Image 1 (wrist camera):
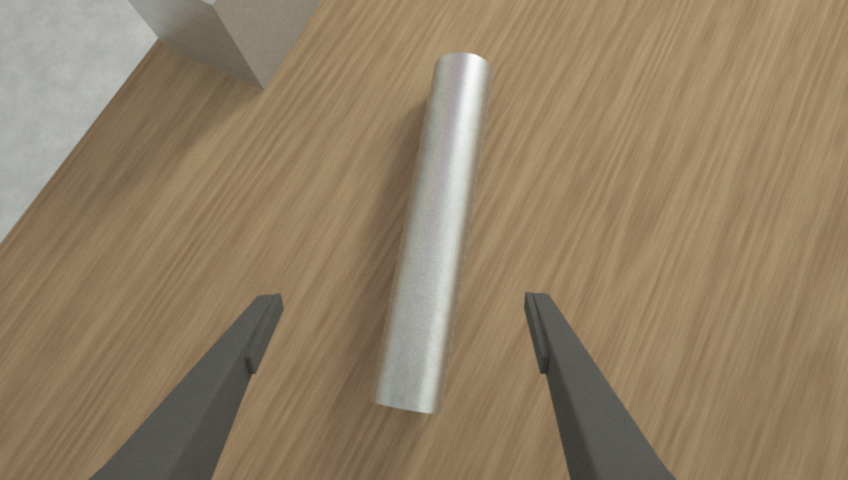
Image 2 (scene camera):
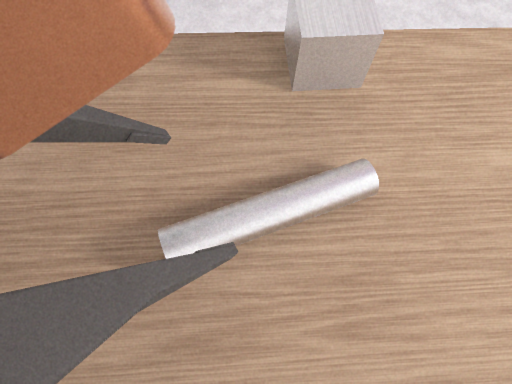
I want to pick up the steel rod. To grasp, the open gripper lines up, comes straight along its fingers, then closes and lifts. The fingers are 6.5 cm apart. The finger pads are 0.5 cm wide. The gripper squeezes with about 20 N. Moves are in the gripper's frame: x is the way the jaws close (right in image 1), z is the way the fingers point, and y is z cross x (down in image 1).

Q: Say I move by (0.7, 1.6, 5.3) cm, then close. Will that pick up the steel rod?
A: No

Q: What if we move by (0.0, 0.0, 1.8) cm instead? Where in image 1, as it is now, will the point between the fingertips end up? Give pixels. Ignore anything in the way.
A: (406, 264)

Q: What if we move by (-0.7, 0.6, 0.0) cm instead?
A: (377, 317)

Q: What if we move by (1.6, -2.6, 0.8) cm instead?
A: (460, 200)

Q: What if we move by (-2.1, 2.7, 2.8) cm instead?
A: (348, 316)

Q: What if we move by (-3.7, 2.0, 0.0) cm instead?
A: (279, 357)

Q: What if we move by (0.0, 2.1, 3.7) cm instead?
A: (411, 286)

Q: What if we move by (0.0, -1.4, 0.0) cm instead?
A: (400, 254)

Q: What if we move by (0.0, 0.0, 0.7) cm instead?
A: (404, 285)
